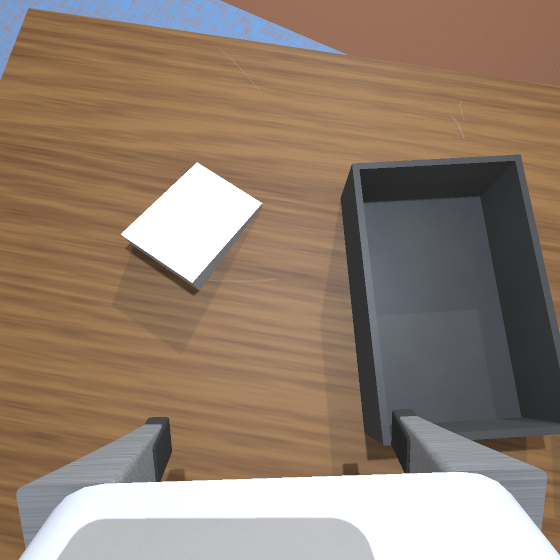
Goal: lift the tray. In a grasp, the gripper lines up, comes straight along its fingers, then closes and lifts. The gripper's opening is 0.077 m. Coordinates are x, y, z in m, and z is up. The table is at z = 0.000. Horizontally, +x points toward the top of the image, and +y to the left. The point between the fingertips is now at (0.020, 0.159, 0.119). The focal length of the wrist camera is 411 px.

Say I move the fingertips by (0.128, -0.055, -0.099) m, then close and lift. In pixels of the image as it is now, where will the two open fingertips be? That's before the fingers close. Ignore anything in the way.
(306, 207) and (423, 204)

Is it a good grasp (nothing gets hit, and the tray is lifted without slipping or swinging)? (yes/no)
yes

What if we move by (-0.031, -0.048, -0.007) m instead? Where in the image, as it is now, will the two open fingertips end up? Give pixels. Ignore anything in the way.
(308, 525) and (528, 517)

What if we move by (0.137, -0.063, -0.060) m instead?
(324, 165) and (459, 161)

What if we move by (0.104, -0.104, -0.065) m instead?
(398, 222) and (534, 218)

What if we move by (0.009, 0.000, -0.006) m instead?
(177, 407) and (385, 401)

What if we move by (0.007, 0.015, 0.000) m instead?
(130, 414) and (348, 407)

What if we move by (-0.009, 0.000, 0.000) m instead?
(170, 461) and (393, 453)

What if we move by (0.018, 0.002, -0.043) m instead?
(192, 381) and (359, 376)
